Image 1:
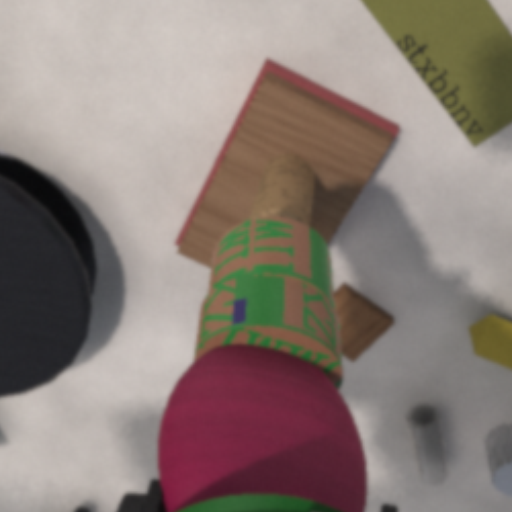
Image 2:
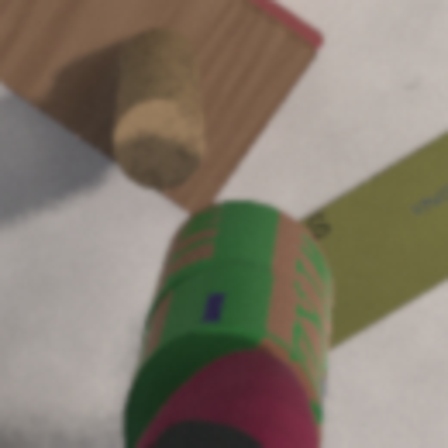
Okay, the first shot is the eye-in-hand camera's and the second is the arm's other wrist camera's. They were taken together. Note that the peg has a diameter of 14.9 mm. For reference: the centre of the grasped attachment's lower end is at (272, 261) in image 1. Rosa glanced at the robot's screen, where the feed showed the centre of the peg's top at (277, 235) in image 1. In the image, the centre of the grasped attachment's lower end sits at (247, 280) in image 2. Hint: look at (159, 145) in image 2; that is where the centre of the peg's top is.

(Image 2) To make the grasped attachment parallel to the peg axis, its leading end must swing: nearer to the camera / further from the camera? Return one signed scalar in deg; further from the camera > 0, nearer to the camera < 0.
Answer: 3

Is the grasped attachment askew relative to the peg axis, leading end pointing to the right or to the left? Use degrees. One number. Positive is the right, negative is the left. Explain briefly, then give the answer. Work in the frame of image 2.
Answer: Leading end at (247, 280)
20 mm back along its center line: (228, 384)
If it were straight, that would be at (259, 377)
The difference has a component of 30.9 px to the left
At about 8.33 px/mm, that's 30.9 / 8.33 = 3.7 mm
Its tail end leans asin(3.7 / 20) = 11° that way, so its leading end points to the right
Answer: 11

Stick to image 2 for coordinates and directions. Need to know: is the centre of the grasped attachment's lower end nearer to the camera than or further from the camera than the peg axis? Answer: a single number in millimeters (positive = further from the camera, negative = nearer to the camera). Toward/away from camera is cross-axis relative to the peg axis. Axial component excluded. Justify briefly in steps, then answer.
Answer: Image 2: leading end at (247, 280), peg at (159, 145)
Image 1: leading end at (272, 261), peg at (277, 235)
Let g be the gap along the axis, d the offset away from image 2's camera, and s the offset to the right in image 2
s ≈ 11.9 mm
In image 2 it looks 16.8 mm out along the axis: 0.43 g + 0.9 d - 0.06 s = 16.8
In image 1 it looks 5.2 mm out along the axis: 0.52 g - 0.32 d - 0.79 s = 5.2
Solving: g = 31.0 mm, d = 4.7 mm
Answer: 4.7
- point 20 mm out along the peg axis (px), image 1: (267, 282)
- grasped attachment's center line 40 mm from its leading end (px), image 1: (266, 445)
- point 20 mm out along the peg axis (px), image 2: (158, 209)
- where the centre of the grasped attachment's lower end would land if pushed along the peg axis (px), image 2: (233, 169)
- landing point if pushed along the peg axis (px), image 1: (286, 190)
